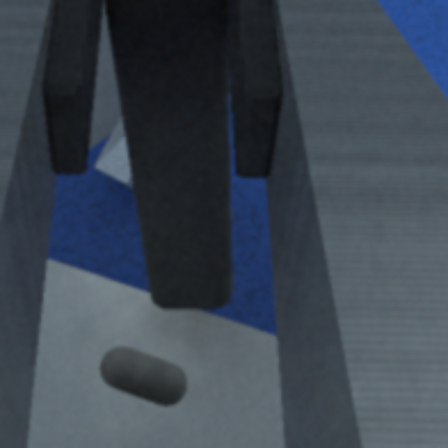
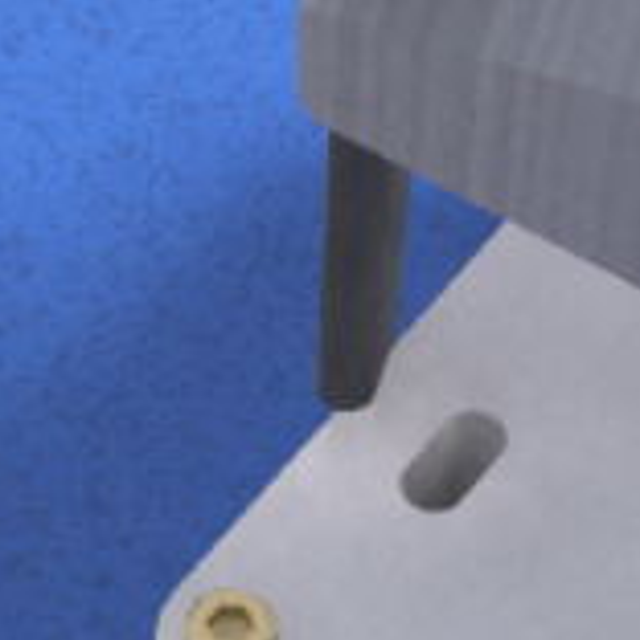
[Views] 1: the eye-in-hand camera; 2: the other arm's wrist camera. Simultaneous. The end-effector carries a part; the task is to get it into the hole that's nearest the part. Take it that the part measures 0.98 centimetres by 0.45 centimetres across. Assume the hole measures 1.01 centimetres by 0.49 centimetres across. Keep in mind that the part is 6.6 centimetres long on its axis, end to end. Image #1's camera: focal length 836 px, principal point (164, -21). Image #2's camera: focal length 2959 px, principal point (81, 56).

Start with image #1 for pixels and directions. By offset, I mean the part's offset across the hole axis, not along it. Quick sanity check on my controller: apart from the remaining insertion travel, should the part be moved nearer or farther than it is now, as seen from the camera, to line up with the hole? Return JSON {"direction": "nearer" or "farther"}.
{"direction": "nearer"}
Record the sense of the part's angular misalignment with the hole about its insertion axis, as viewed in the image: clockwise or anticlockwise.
anticlockwise
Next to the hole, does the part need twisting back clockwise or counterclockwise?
clockwise
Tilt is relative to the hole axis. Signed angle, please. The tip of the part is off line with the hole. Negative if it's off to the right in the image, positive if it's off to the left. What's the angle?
-4.4°
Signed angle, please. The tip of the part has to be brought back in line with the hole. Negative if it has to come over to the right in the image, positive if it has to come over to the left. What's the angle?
4.4°
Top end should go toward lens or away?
away
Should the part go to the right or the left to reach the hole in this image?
The left
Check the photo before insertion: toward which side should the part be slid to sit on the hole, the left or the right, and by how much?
The left, 5.1 mm
